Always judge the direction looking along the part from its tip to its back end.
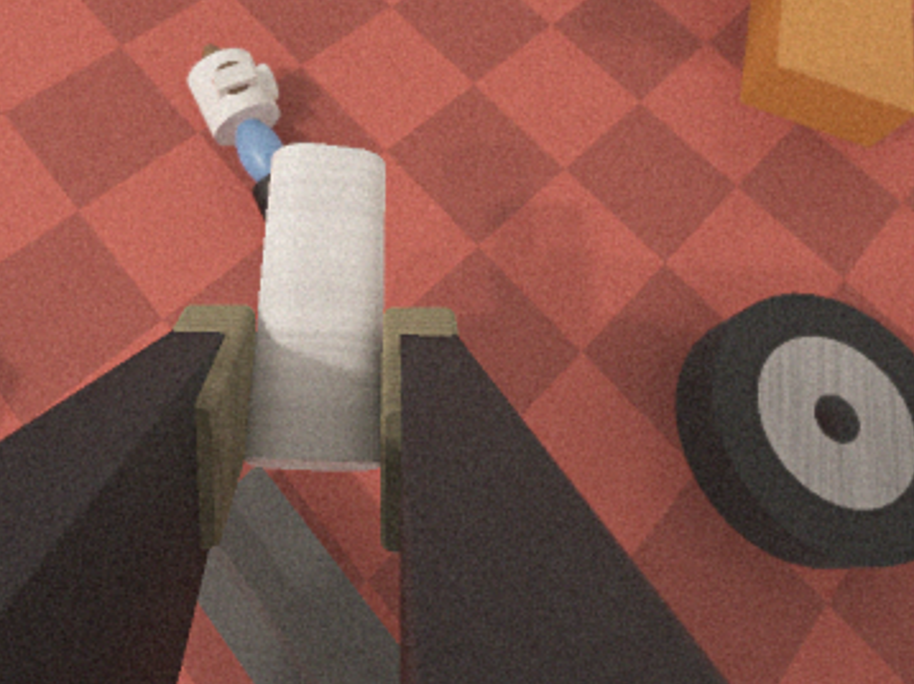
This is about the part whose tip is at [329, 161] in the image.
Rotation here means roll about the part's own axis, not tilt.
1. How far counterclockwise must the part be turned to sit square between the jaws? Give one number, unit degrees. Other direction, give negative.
-12
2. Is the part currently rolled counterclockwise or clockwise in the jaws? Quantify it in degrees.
12° counterclockwise
